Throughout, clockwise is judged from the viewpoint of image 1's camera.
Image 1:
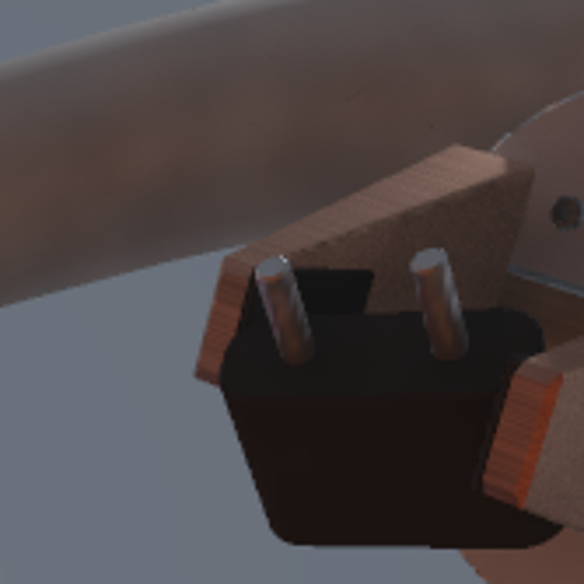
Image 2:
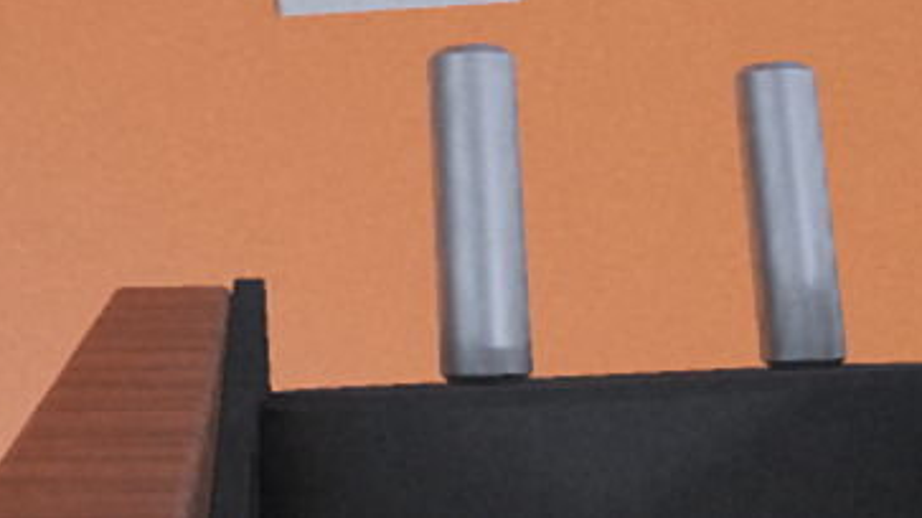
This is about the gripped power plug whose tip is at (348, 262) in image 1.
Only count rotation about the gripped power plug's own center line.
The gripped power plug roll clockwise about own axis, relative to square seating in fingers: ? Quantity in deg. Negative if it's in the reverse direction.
-27

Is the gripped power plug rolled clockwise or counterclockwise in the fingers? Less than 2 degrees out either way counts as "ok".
counterclockwise
